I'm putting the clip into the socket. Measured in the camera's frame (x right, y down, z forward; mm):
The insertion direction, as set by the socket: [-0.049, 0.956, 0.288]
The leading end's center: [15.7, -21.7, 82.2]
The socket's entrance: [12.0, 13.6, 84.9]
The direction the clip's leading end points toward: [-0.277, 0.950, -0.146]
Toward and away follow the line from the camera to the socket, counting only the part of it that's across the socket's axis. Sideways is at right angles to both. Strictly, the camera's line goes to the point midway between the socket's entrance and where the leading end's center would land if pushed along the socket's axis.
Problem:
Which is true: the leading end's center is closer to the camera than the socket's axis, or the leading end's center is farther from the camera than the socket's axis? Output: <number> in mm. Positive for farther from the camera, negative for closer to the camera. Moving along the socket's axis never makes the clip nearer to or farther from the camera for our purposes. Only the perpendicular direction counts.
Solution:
7.8
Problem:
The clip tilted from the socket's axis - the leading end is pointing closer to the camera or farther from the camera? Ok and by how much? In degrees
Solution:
Closer, 27 deg
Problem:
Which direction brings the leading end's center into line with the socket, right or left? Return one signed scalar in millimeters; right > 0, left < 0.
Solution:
-0.6
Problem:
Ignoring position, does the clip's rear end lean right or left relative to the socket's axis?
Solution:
Right
